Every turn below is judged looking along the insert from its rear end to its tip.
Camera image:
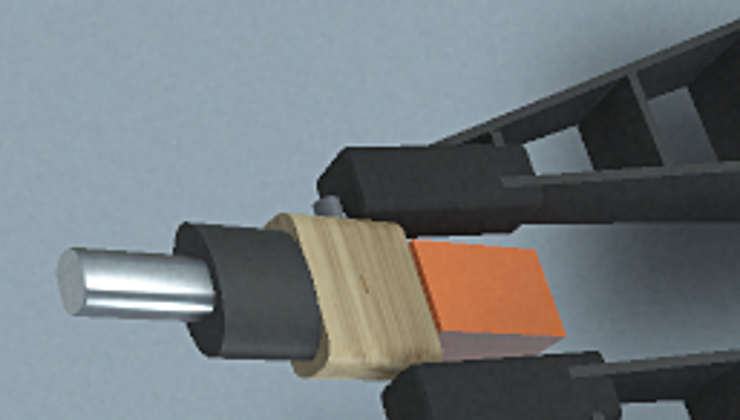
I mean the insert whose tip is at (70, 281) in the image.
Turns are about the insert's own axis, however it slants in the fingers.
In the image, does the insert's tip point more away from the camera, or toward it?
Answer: toward
